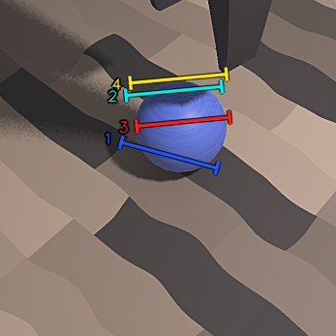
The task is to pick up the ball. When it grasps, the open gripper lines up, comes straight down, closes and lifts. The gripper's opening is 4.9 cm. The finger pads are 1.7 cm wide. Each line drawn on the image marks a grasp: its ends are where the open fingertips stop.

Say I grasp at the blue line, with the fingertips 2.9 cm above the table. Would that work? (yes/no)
no
